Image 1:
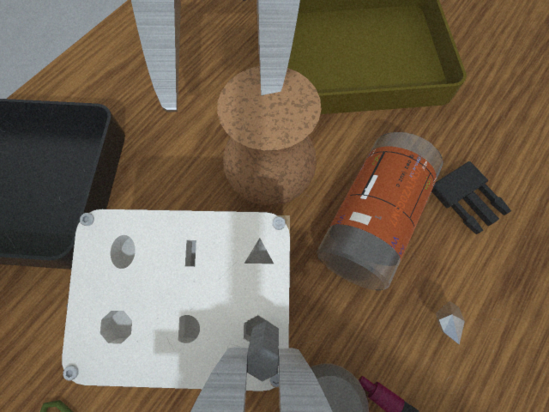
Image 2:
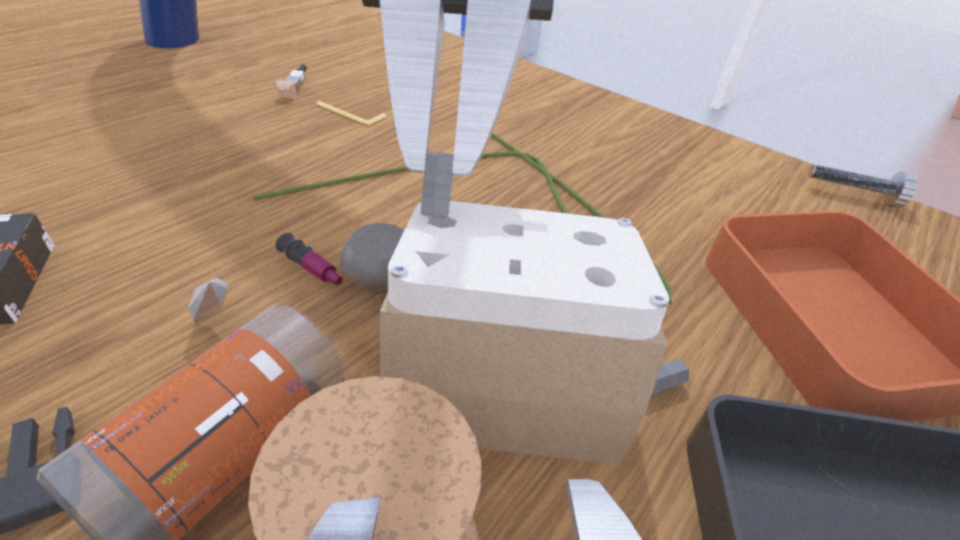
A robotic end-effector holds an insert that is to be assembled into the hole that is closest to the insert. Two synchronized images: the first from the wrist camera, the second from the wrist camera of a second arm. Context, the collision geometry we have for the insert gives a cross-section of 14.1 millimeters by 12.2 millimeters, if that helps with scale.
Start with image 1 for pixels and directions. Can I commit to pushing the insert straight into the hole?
No. Swing the insert's tail end 12° toward the top of the picture, pivoting on its leading end. Shift the insert 4.0 mm to the left and 1.3 mm toward the top of the picture. Then guide it straight in.
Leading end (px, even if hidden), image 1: (265, 334)
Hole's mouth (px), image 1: (257, 331)
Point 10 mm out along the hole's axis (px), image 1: (256, 335)
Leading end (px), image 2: (434, 215)
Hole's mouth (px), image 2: (442, 221)
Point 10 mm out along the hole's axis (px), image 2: (443, 201)
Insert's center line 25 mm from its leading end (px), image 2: (440, 160)
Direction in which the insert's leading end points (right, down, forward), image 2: [-0.12, 0.95, 0.28]
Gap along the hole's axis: 2.3 mm
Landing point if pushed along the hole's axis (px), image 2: (434, 219)
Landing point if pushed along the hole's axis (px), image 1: (265, 333)
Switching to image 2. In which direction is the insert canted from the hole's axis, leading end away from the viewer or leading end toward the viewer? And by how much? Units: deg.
Toward, 12°
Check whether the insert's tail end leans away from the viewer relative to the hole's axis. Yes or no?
Yes
